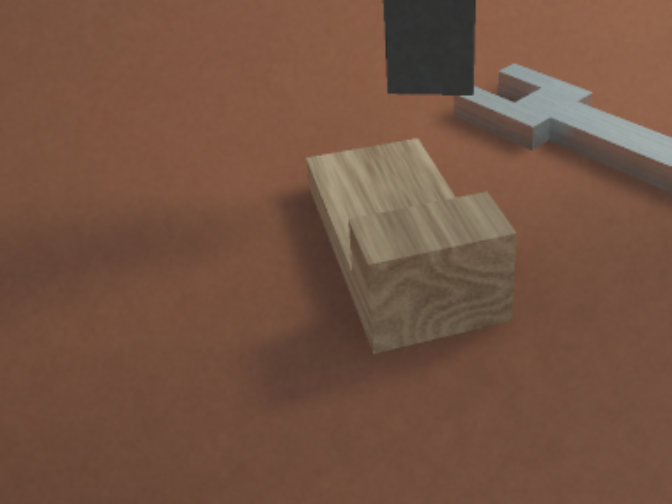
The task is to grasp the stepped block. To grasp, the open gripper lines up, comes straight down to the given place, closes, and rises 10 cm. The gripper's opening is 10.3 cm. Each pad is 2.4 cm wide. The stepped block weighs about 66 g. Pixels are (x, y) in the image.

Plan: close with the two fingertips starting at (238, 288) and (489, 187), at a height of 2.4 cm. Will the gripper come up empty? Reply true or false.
true
